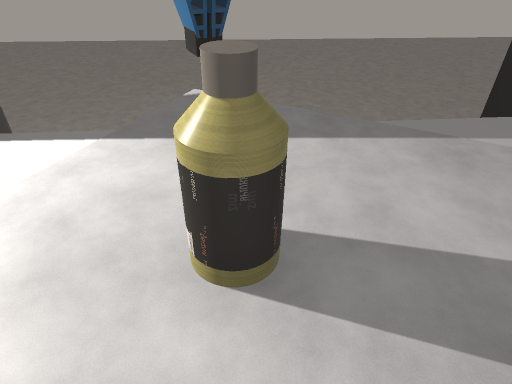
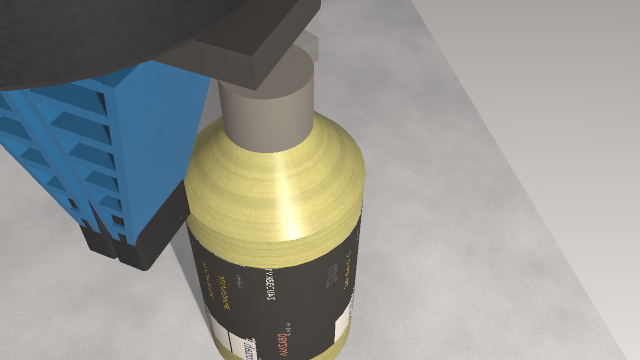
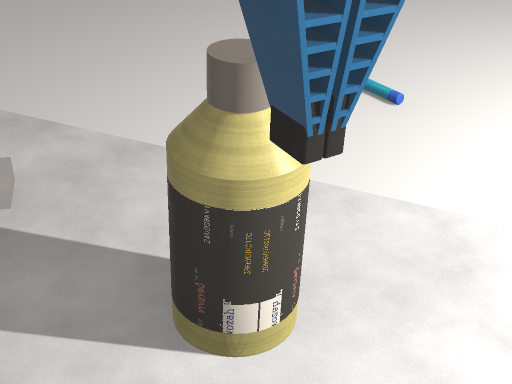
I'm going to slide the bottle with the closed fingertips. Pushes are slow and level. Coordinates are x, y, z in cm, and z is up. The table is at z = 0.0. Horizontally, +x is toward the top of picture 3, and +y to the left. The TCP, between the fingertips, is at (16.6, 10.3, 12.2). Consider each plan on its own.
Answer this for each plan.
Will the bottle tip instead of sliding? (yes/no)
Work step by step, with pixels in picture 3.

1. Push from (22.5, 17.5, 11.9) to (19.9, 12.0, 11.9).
Center of mass: (237, 219)
Path: (124, 80) to (255, 111)
The push is 11.9 cm up, and the edge of the base is 3.1 cm past the center of mass.
Tipping takes table friction over about 0.3, and most tables have more.
Answer: yes

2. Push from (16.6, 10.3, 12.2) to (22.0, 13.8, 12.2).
Center of mass: (237, 219)
Path: (305, 146) to (212, 80)
The push is 12.2 cm up, and the edge of the base is 3.1 cm past the center of mass.
Tipping takes table friction over about 0.3, and most tables have more.
Answer: yes
